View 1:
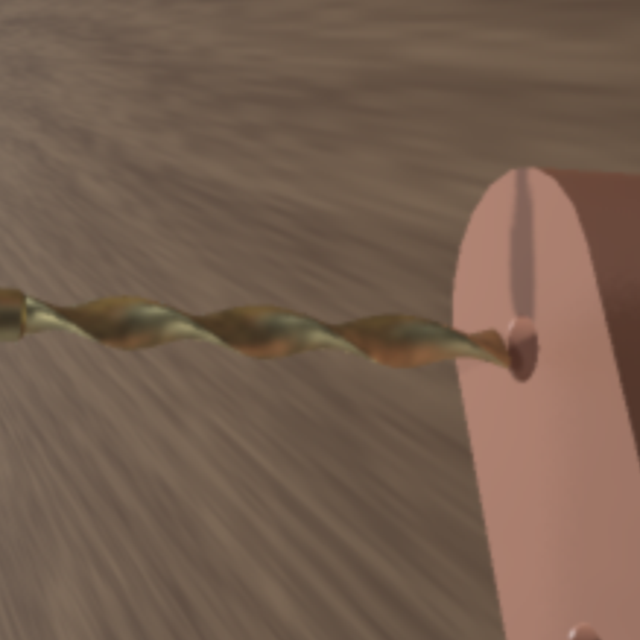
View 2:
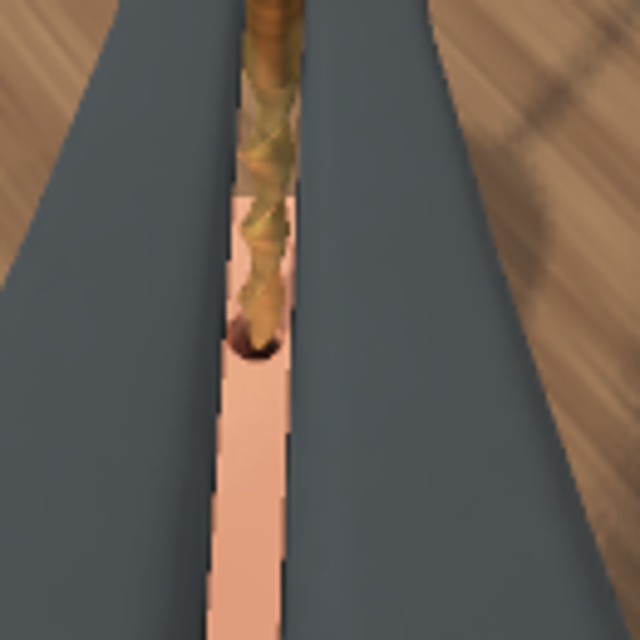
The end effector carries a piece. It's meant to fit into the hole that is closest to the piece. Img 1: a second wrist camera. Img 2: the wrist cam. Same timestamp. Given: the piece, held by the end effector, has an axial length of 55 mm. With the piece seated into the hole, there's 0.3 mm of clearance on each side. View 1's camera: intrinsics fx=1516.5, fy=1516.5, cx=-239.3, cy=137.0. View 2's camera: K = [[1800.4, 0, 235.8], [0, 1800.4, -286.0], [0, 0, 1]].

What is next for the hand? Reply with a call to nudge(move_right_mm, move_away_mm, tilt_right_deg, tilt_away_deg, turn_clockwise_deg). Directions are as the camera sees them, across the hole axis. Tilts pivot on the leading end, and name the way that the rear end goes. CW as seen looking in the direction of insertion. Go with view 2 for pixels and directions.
nudge(-0.2, 0.3, 0, 0, 0)
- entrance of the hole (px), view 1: (521, 348)
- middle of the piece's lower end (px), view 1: (499, 348)
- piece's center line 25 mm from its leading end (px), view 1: (103, 321)
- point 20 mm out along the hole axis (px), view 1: (205, 326)
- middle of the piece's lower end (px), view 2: (258, 326)
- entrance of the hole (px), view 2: (256, 333)
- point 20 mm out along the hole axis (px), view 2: (263, 175)
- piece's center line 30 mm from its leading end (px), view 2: (271, 70)
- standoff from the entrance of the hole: 0.15 cm
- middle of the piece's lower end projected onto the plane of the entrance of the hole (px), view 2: (257, 337)
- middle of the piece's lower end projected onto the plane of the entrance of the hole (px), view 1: (523, 350)
